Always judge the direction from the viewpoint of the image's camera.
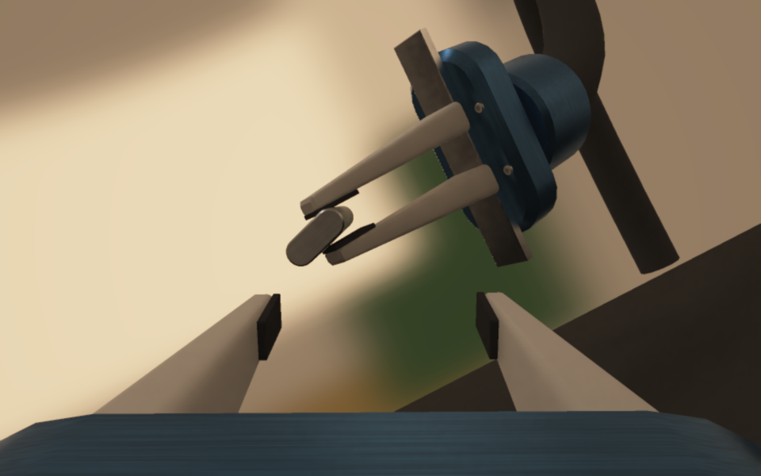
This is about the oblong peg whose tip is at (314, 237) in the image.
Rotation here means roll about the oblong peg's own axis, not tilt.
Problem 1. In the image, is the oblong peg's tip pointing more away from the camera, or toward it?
Toward
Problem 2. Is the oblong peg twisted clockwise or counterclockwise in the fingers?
Counterclockwise
